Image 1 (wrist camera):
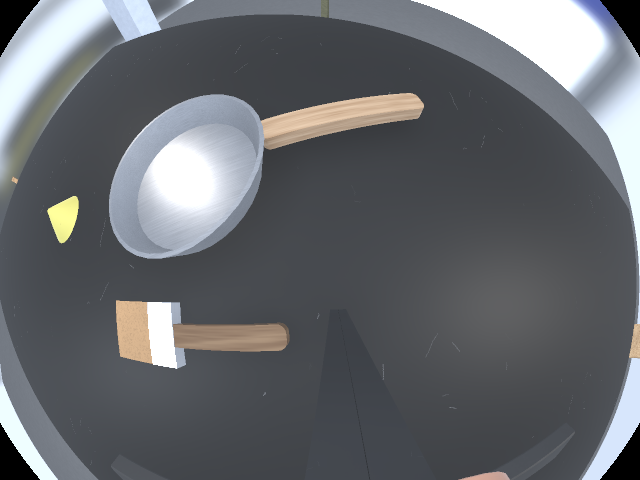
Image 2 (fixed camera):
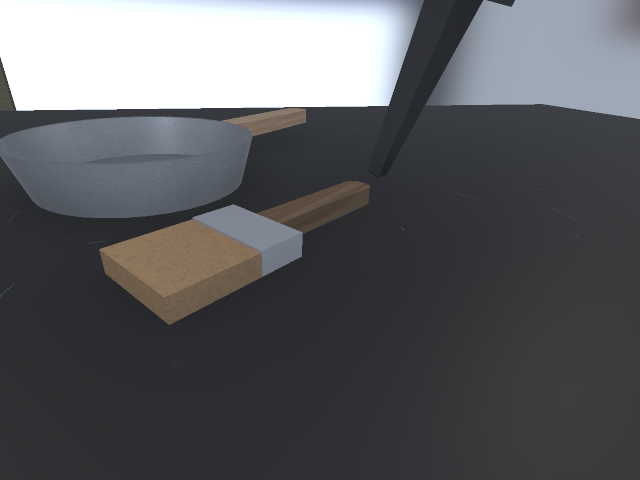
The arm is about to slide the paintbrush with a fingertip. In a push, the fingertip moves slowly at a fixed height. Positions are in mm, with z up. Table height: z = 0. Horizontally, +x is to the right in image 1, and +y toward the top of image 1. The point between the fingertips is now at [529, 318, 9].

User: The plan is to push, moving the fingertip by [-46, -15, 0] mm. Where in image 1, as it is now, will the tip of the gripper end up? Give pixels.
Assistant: [269, 336]

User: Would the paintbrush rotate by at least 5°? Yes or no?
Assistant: No
